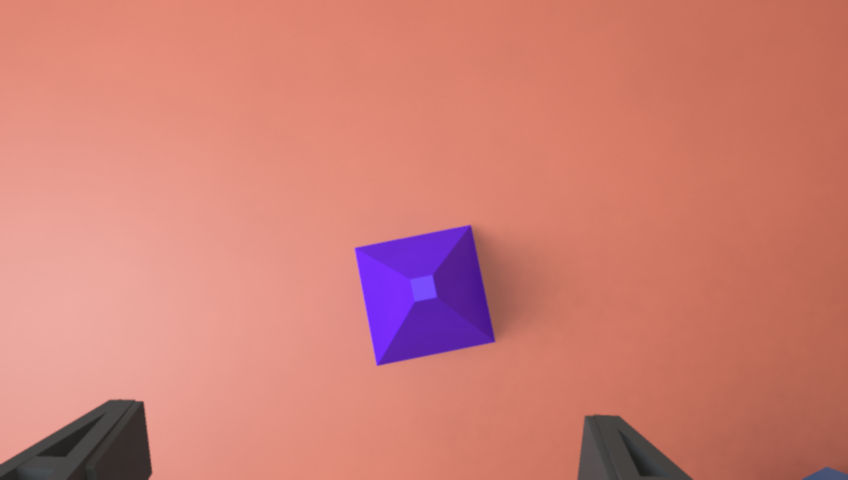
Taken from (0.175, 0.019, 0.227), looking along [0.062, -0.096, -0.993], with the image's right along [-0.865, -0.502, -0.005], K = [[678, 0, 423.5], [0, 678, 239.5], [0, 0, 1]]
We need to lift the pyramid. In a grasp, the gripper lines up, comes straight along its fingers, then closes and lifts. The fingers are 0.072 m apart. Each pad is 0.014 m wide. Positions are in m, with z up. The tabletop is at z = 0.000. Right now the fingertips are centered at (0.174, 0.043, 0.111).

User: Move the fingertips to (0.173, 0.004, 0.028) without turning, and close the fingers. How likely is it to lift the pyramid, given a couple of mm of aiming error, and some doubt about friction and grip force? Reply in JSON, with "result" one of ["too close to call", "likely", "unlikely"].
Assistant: {"result": "likely"}

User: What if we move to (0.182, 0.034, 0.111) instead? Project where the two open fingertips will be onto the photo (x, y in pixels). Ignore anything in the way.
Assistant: (137, 366) and (562, 380)
